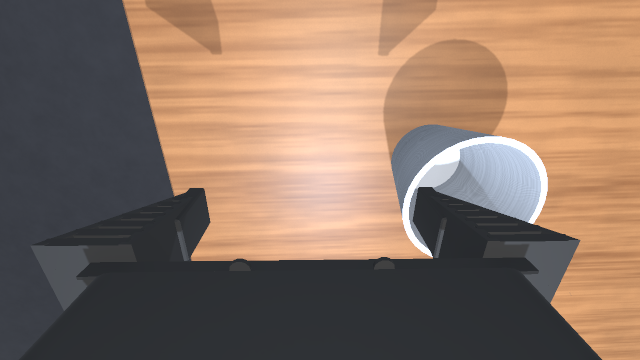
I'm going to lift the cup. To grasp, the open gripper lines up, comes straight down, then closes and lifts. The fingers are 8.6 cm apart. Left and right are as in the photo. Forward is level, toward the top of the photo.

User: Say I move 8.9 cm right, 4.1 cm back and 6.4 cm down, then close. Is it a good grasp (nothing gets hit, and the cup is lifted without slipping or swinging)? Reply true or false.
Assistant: true

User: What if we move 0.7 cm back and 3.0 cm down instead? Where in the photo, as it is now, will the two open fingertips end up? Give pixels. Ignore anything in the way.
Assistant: (229, 188) and (394, 187)

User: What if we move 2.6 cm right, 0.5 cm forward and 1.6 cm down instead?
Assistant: (275, 178) and (461, 177)

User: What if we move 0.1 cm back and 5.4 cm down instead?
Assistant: (238, 161) and (384, 160)

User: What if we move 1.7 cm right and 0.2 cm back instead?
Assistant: (249, 209) and (453, 207)
